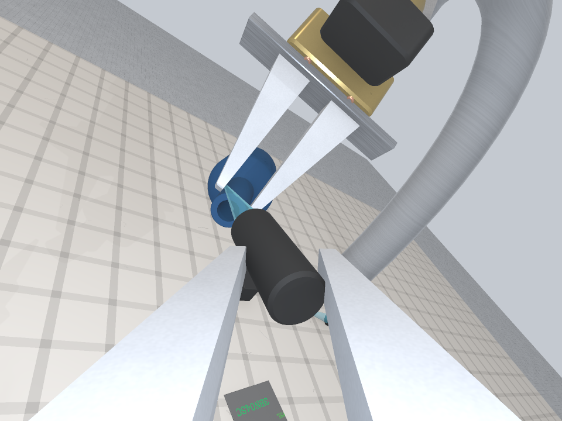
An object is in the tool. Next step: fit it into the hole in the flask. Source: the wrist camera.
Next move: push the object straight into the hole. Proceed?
Not yet. Tilt the object's tail end 20 degrees to the left and 8 degrees toward the top of the picture, pivoting on its tip. Shift the object 1 mm to the left and 13 mm toward the bottom of the picture. Then push it straight in.
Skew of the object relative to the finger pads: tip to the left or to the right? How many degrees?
Left, 20 degrees
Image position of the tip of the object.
(226, 187)
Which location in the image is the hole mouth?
(228, 210)
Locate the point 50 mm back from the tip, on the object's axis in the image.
(257, 236)
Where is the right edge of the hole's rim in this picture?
(239, 210)
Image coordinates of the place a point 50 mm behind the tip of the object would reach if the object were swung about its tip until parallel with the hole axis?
(201, 219)
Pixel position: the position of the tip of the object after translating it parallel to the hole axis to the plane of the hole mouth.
(228, 184)
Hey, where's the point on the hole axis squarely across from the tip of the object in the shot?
(225, 214)
